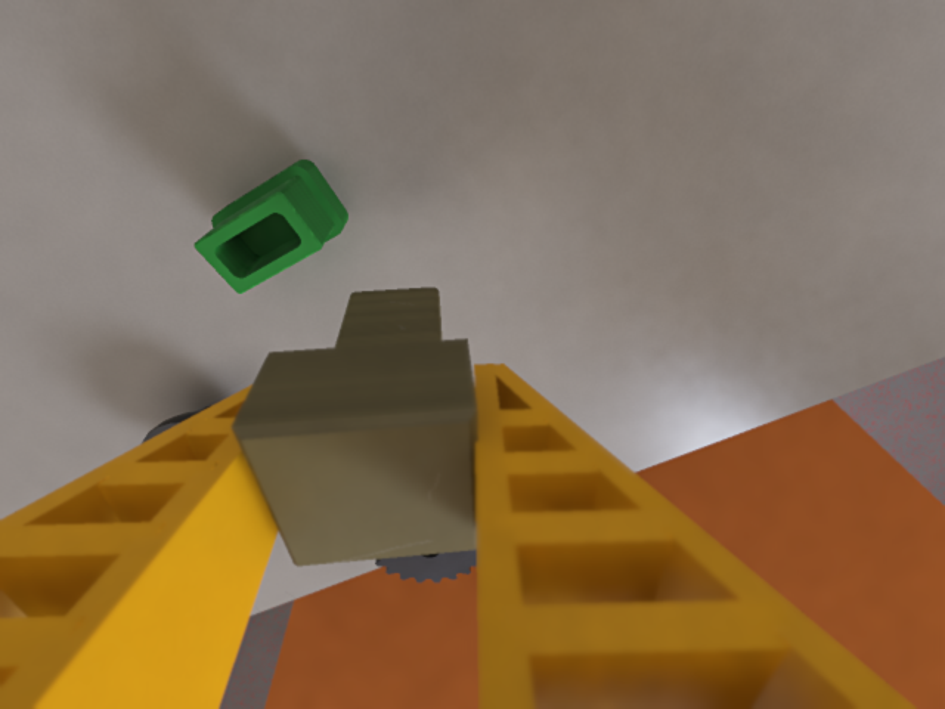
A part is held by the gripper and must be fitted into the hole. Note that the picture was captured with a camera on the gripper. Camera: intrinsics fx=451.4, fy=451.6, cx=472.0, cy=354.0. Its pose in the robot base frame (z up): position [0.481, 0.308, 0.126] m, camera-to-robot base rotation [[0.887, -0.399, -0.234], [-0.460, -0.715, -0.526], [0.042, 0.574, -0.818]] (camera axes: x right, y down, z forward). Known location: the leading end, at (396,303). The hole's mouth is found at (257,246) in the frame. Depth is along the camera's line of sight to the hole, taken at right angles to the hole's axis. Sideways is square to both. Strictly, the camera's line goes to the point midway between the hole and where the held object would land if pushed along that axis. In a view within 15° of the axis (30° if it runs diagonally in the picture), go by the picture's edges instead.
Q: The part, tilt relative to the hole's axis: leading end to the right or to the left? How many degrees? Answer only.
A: Left, 2°

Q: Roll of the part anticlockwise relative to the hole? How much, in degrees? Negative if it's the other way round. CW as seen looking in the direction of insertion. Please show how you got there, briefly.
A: Across its leading end, its midline runs from (357,305) to (434,300)
Matched to the hole, that would run from (364,319) to (429,285)
So it's rolled about 26° clockwise
Final answer: -26

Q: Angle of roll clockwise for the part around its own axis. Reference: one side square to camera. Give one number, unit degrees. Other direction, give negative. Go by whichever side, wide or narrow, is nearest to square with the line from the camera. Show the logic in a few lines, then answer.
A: Across its leading end, its midline runs from (357,305) to (434,300)
Square to the camera, that would run from (357,298) to (434,308)
So it's rolled about 13° anticlockwise
Final answer: -13

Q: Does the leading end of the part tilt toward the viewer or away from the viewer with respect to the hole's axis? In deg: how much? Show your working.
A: Leading end at (396,303)
50 mm back along its center line: (373,501)
If it were straight, that would be at (356,503)
The difference has a component of 8.2 px toward the viewer
At about 5.88 px/mm, that's 8.2 / 5.88 = 1.4 mm
Its back end leans asin(1.4 / 50) = 2° that way, so its leading end points away from the viewer
Final answer: Away, 2°

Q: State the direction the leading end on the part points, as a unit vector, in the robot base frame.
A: [-0.04, 0.01, -1.00]

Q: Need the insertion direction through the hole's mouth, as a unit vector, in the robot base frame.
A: [0.00, 0.00, -1.00]

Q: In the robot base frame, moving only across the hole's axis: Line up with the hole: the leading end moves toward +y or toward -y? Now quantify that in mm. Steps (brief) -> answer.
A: Move to the right ≈ -30.4 mm, along [0.48, -0.88, 0.00]
Move away from the viewer ≈ 11.7 mm, along [-0.88, -0.48, 0.00]
y: -30.4 × -0.88 + 11.7 × -0.48 = 21.1 mm
Final answer: +y, 21.1 mm

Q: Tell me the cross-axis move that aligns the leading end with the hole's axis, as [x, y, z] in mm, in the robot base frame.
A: [-24.8, 21.0, 0.0]

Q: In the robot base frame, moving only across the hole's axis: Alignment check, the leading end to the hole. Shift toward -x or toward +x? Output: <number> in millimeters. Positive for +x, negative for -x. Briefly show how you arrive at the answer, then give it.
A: Move to the right ≈ -30.4 mm, along [0.48, -0.88, 0.00]
Move away from the viewer ≈ 11.7 mm, along [-0.88, -0.48, 0.00]
x: -30.4 × 0.48 + 11.7 × -0.88 = -24.9 mm
Final answer: -24.9

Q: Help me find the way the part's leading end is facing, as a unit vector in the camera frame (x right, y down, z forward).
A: [-0.08, -0.57, 0.82]

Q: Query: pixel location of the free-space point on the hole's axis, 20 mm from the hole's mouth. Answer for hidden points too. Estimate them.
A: (221,287)

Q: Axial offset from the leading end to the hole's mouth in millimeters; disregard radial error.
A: 14.3 mm

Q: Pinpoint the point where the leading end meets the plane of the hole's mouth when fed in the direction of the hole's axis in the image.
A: (402,274)
